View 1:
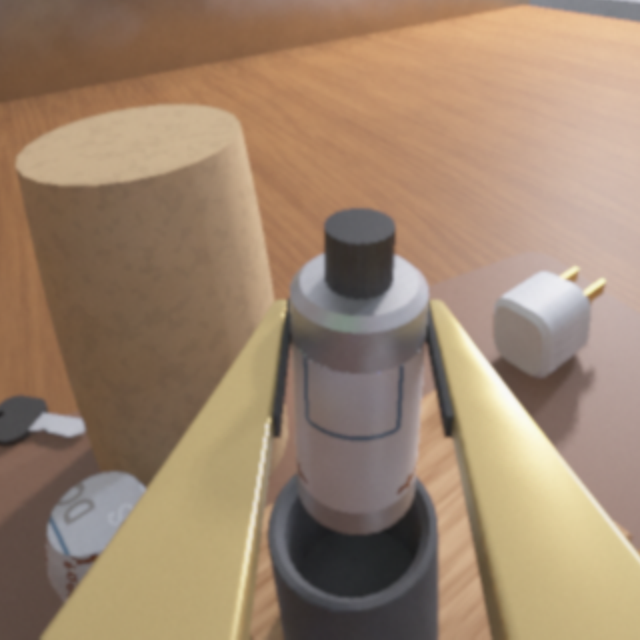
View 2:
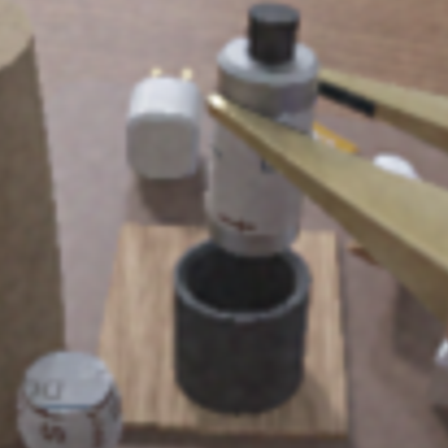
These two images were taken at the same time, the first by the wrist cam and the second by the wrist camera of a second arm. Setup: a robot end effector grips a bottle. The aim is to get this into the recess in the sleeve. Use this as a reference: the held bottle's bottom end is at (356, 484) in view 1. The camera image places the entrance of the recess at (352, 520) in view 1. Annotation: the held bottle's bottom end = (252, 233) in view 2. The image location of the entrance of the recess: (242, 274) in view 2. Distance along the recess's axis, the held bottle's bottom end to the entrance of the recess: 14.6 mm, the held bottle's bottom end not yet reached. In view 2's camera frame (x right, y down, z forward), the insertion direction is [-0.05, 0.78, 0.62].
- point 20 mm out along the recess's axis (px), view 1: (346, 461)
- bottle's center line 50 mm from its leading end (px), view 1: (358, 305)
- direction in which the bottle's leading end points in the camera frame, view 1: [0.00, 0.92, 0.40]
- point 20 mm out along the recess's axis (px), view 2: (244, 218)
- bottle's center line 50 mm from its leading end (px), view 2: (268, 76)
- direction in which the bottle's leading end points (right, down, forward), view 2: [-0.10, 0.81, 0.58]
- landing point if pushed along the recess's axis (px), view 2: (250, 273)
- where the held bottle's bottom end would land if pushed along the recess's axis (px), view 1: (359, 527)

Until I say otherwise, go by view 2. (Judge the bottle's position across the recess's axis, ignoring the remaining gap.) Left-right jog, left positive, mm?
2.4 mm

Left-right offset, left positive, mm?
-2.4 mm

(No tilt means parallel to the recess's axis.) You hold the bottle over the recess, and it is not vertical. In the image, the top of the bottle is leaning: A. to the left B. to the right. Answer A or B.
B

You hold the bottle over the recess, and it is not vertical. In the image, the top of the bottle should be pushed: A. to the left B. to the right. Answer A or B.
A

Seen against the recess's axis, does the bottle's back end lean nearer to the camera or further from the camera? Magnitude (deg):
further, 3 deg

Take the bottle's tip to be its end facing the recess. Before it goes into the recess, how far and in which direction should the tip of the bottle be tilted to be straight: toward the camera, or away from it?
3° away from the camera
